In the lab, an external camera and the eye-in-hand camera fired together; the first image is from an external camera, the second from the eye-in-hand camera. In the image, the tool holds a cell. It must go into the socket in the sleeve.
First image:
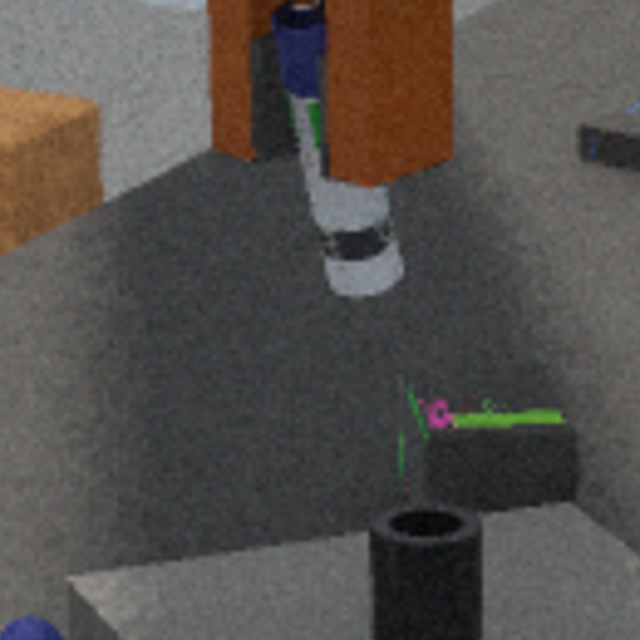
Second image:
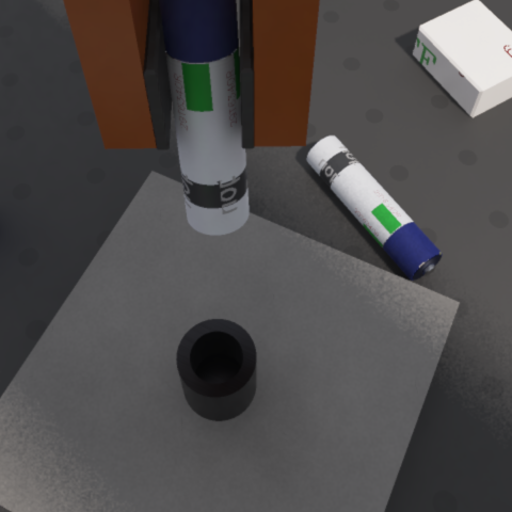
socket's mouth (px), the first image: (426, 523)
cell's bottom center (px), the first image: (366, 277)
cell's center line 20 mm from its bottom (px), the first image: (340, 158)
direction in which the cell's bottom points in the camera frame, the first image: [0.22, 0.82, 0.53]
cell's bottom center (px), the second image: (218, 215)
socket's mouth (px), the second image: (216, 356)
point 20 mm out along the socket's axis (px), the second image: (211, 320)
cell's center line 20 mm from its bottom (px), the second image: (208, 118)
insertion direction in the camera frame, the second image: [0.01, 0.56, 0.83]
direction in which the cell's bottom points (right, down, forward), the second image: [0.05, 0.79, 0.61]
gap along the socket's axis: 39.8 mm
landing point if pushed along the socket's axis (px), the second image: (225, 307)
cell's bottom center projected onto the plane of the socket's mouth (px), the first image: (368, 540)

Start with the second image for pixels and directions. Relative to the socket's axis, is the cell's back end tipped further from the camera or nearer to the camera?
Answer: further

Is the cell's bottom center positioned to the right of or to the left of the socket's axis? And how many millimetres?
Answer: right, 2.9 mm

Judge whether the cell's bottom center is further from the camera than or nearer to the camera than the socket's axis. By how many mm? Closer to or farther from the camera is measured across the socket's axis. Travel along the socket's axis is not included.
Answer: further, 10.4 mm

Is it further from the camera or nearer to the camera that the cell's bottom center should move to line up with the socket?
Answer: nearer

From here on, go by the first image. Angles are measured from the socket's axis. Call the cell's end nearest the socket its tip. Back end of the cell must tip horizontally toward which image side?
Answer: Right

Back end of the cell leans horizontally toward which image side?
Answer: Left
